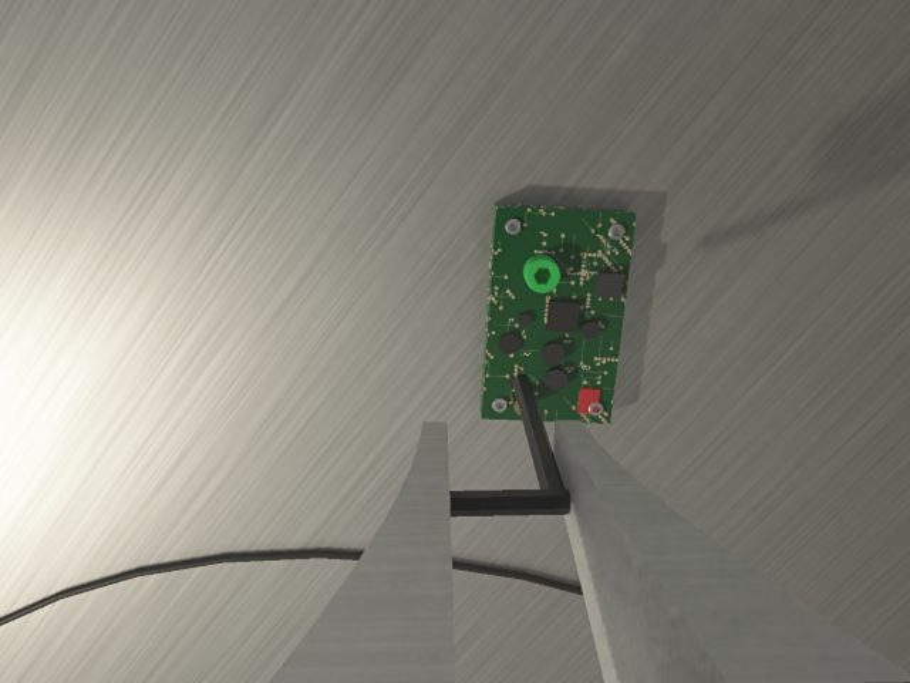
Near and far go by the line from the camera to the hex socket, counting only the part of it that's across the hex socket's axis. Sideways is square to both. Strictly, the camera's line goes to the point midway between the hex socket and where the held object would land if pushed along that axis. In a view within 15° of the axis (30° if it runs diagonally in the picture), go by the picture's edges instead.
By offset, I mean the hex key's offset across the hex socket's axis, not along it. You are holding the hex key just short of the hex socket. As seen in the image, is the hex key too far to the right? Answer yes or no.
No
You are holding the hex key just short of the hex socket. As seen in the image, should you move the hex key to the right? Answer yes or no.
Yes
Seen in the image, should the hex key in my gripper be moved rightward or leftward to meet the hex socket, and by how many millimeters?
Rightward, 17.3 mm
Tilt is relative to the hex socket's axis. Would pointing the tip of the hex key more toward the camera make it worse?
Yes
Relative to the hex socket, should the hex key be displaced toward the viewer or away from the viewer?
Toward the viewer
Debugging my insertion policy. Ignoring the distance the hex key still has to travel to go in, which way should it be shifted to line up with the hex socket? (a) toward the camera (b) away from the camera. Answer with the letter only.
a
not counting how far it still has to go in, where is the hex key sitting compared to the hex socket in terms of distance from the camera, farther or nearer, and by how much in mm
farther, 14.9 mm
